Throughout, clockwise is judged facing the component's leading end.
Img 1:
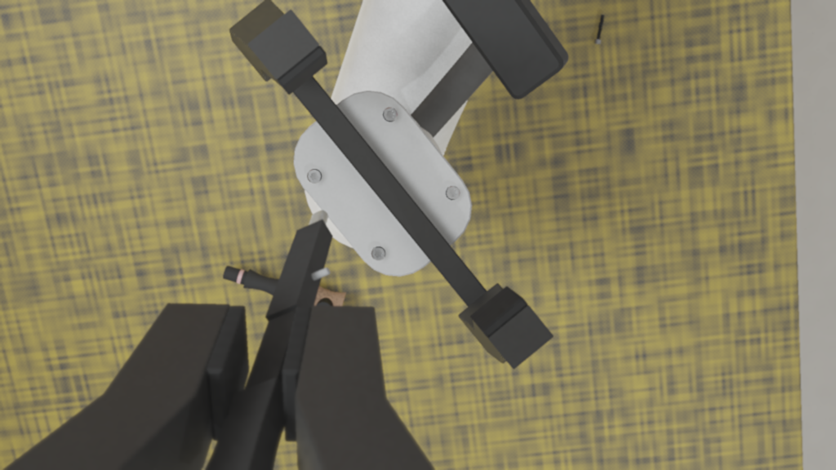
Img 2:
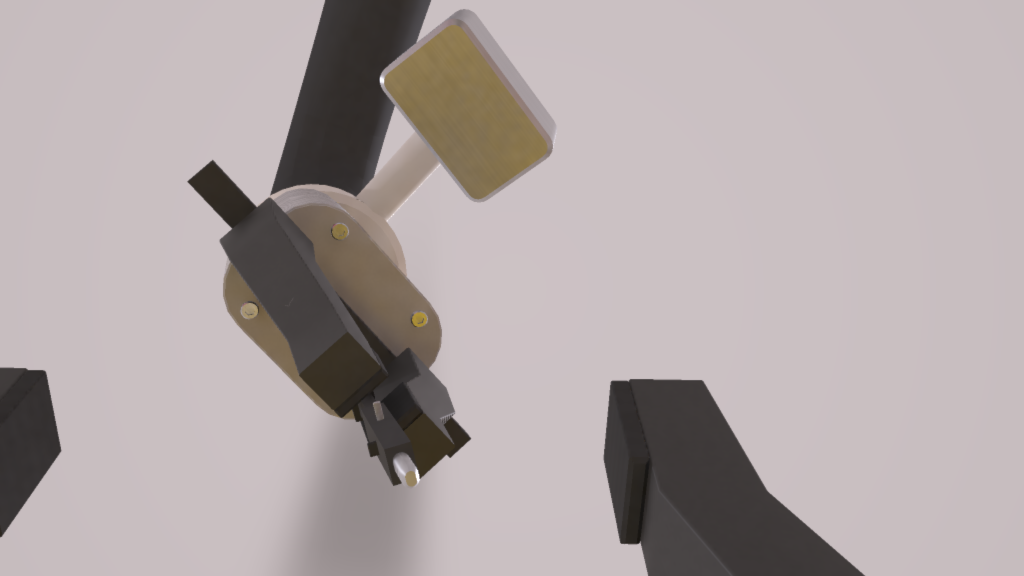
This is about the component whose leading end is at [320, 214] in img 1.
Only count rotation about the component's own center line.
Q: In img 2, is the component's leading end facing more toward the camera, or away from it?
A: toward
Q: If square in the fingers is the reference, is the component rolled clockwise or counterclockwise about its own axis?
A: clockwise
